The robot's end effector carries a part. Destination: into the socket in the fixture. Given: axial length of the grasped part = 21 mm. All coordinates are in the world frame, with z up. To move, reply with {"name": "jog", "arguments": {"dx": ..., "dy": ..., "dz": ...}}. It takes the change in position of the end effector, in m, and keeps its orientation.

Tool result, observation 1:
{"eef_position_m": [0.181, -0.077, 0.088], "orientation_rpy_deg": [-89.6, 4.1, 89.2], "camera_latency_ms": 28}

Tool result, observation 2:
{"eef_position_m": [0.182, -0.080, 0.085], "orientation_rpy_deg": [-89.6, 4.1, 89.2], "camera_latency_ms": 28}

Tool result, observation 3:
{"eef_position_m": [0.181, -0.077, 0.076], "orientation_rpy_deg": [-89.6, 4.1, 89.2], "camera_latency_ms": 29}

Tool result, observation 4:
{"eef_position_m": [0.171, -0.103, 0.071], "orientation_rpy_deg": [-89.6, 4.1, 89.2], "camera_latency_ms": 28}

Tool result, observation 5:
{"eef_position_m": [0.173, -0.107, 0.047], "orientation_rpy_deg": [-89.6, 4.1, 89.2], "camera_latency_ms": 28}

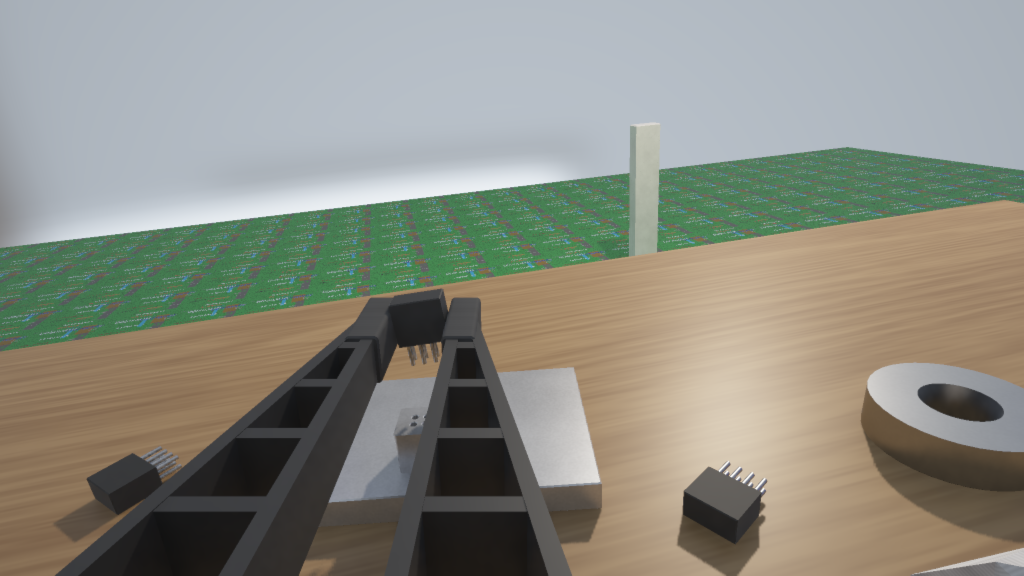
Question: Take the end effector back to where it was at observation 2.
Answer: {"name": "jog", "arguments": {"dx": 0.009, "dy": 0.027, "dz": 0.038}}
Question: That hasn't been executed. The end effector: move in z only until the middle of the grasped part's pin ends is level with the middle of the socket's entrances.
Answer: {"name": "jog", "arguments": {"dx": 0.000, "dy": 0.000, "dz": -0.013}}
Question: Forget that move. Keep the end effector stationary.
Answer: {"name": "jog", "arguments": {"dx": 0.000, "dy": 0.000, "dz": 0.000}}
